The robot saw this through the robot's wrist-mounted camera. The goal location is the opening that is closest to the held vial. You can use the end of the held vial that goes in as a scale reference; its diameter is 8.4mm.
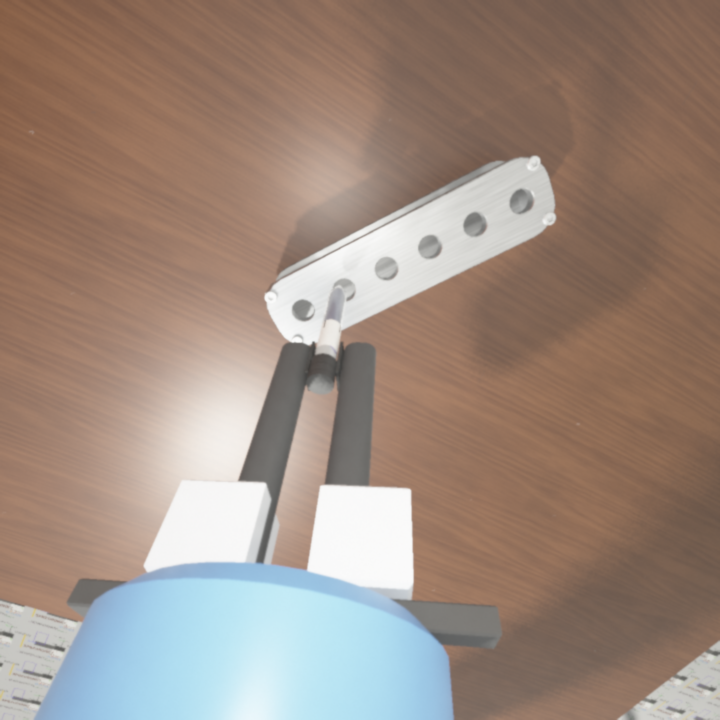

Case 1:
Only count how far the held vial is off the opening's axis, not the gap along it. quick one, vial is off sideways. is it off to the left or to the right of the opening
to the left
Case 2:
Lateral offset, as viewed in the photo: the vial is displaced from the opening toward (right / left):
Left
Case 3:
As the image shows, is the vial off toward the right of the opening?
No
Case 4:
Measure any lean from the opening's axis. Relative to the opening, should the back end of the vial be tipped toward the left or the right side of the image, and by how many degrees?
Toward the right side, 6.9 degrees
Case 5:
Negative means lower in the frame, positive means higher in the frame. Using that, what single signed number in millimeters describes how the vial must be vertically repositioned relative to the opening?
-3.4 mm
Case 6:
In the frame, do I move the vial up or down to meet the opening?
down
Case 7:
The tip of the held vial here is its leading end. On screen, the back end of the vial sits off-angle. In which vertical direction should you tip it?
Up
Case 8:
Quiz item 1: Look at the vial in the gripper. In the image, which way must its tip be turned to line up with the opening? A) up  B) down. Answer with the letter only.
B
